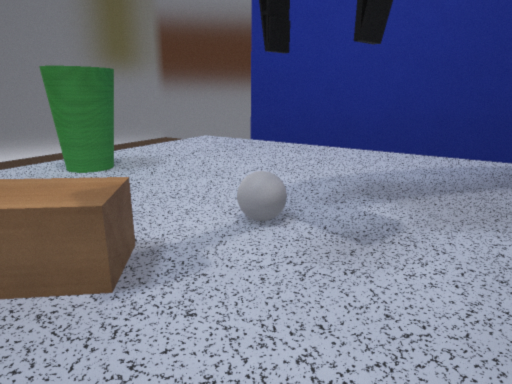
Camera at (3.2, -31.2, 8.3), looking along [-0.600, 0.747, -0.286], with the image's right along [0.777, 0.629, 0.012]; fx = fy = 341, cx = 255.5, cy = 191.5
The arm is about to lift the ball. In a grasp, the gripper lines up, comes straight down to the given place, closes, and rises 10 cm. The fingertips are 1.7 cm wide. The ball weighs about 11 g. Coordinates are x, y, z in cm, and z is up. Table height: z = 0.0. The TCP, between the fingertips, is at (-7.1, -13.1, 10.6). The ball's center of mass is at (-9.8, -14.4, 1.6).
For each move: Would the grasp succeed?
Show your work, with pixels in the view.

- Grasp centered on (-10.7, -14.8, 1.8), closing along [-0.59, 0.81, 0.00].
Open fingertips: (242, 207) and (250, 180)
Their height above the table: 1.8 cm
Way in: clear.
The fingers overlap it by 1.5 cm from their tips.
Width at the pads: 3.1 cm
Once gripped, the pads press on it about 15° from head-on.
Weight: about 11 g
Center of mass: (261, 195), 0.8 cm horizontally from the middle of where it's gripped
The pads can hold that.
Answer: Yes
